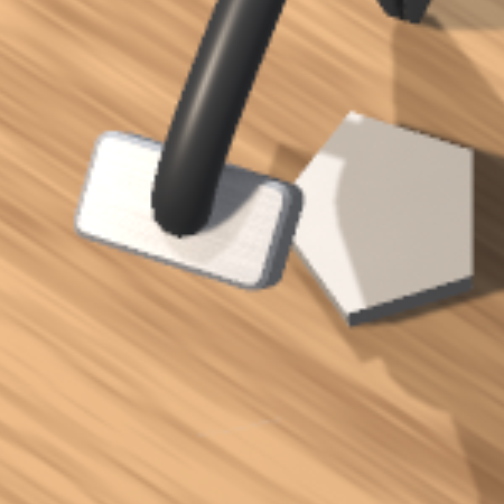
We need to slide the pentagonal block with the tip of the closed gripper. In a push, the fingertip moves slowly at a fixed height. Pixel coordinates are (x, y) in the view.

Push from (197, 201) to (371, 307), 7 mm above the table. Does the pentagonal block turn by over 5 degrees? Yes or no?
Yes
